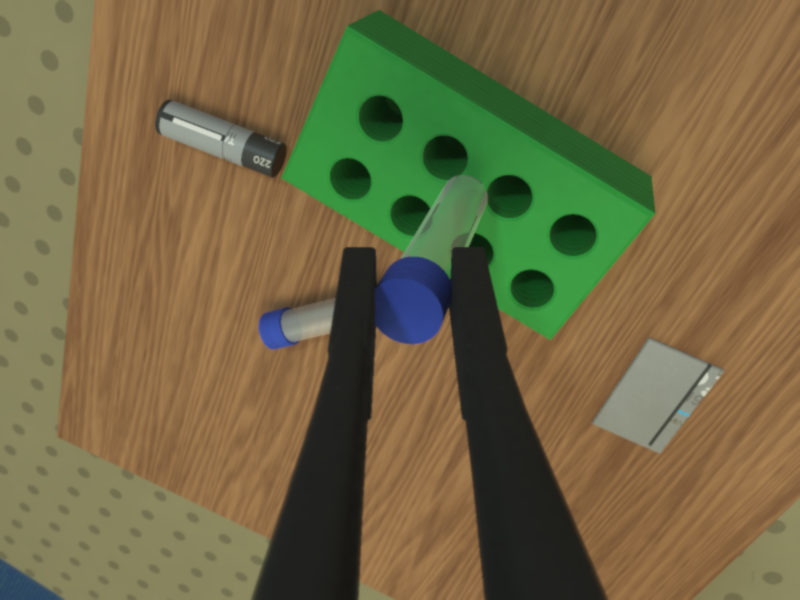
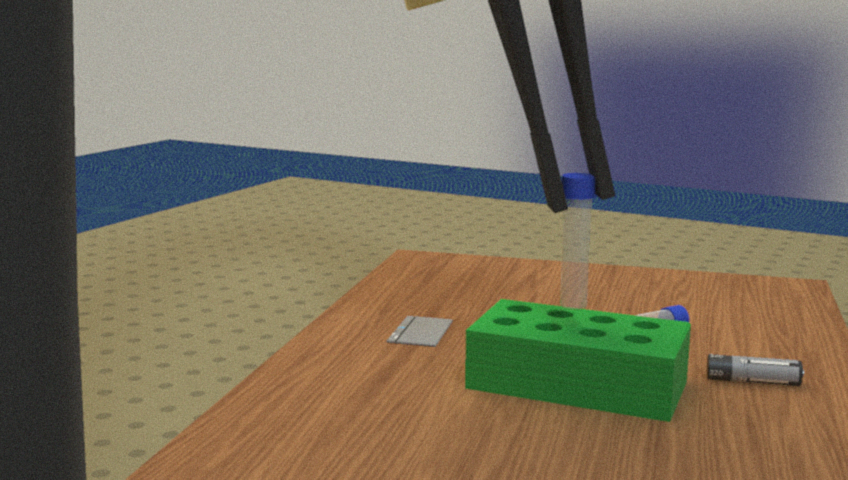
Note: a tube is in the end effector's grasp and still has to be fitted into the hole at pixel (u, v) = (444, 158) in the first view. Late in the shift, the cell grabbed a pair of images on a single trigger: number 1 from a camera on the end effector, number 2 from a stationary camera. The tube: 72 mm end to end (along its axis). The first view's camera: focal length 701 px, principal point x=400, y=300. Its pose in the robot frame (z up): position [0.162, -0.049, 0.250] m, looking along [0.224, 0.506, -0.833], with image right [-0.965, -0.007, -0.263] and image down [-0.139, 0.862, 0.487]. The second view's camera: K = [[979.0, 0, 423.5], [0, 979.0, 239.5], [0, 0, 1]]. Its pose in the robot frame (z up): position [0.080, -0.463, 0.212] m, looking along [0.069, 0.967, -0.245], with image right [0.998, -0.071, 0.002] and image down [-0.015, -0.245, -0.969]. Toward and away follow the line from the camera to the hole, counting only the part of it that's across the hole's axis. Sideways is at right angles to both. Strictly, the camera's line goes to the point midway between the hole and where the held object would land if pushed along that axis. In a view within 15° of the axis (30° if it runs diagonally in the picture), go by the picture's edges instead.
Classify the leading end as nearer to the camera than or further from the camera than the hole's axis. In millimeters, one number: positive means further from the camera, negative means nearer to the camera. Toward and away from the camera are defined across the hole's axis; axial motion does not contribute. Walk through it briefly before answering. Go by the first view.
The first view: leading end at x=465, y=195, hole at x=444, y=158
The second view: leading end at x=573, y=306, hole at x=592, y=331
Let g be the gap along the axis, d the offset away from the first view's camera, and s the offset to the right in the first view
s ≈ 11.5 mm
In the first view it looks 5.8 mm out along the axis: 0.37 g + 0.93 d - 0.06 s = 5.8
In the second view it looks 13.1 mm out along the axis: 0.94 g + 0.32 d + 0.07 s = 13.1
Solving: g = 12.4 mm, d = 2.1 mm
Answer: 2.1

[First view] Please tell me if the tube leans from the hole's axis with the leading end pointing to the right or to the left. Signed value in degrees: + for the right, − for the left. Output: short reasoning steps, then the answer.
Leading end at x=465, y=195
50 mm back along its center line: x=427, y=268
If it were straight, that would be at x=428, y=268
The difference has a component of 0.1 px to the left
At about 4.0 px/mm, that's 0.1 / 4.0 = 0.0 mm
Its tail end leans asin(0.0 / 50) = 0° that way
Answer: 0
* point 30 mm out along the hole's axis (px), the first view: x=422, y=192
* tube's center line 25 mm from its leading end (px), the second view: x=575, y=261
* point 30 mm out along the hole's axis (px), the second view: x=595, y=278
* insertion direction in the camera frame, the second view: [0.00, 0.97, 0.25]
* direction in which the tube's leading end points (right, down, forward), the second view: [0.00, 0.97, 0.24]
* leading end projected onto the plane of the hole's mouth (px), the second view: x=572, y=328
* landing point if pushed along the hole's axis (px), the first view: x=472, y=182

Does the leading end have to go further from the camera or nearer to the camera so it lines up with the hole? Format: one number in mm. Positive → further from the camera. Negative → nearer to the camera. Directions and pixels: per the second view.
-4.5

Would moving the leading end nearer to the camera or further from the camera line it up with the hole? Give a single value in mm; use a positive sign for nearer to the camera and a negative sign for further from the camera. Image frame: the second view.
4.5
